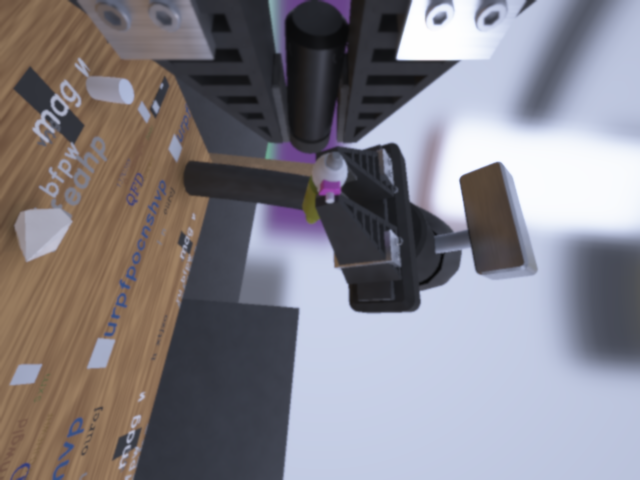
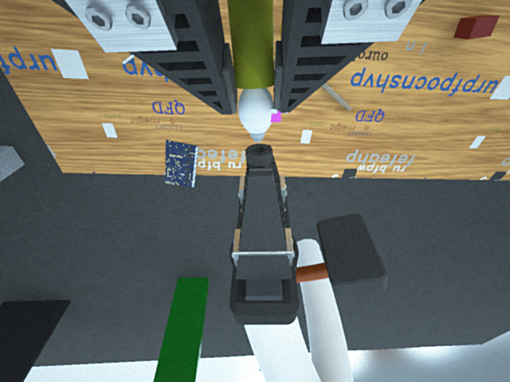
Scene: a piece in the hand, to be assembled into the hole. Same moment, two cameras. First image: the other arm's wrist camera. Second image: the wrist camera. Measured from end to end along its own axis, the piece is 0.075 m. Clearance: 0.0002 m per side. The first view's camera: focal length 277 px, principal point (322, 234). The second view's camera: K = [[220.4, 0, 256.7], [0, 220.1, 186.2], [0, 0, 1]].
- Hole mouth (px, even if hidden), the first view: (309, 136)
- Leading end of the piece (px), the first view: (336, 155)
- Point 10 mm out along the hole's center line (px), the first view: (308, 153)
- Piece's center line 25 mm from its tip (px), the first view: (325, 184)
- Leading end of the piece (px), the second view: (257, 140)
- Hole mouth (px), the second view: (258, 149)
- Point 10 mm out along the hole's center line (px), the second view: (258, 131)
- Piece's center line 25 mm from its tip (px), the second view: (254, 82)
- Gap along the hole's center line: 11 mm
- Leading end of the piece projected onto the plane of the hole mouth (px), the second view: (258, 160)
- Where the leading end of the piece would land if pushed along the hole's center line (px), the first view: (340, 138)
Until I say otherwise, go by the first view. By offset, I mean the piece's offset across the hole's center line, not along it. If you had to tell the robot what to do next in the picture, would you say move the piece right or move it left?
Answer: I'd say move it left.
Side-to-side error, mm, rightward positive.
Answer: 11 mm
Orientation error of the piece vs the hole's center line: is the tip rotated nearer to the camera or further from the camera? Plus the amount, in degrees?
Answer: 0°
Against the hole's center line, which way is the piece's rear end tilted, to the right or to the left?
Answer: Left
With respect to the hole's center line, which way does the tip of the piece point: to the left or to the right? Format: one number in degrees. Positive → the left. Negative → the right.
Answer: -5
